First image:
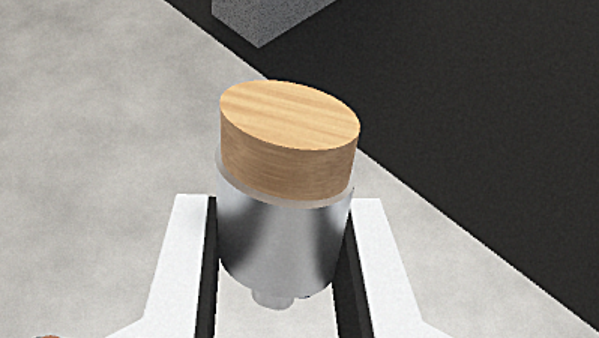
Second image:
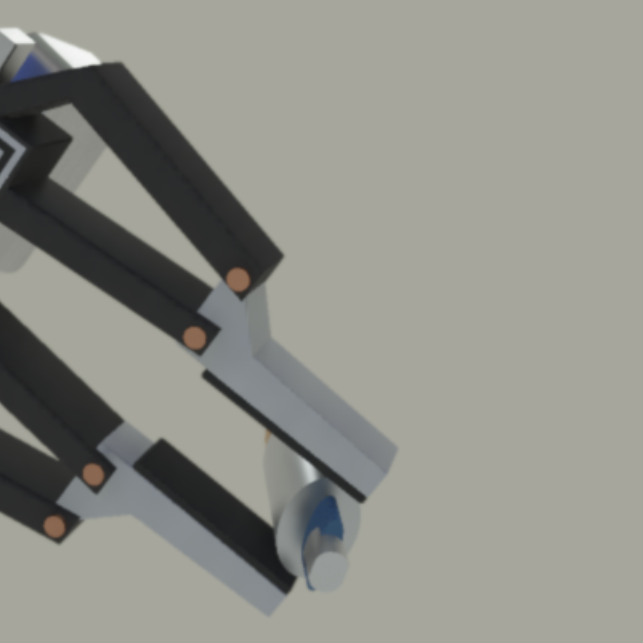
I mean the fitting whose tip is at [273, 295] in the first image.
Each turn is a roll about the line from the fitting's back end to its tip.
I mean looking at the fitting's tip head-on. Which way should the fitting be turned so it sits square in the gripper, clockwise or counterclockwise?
Clockwise

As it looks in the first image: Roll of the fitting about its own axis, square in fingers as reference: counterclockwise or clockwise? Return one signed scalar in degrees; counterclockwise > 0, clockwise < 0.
-18

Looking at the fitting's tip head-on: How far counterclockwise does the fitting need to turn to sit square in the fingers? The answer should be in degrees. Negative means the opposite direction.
-18
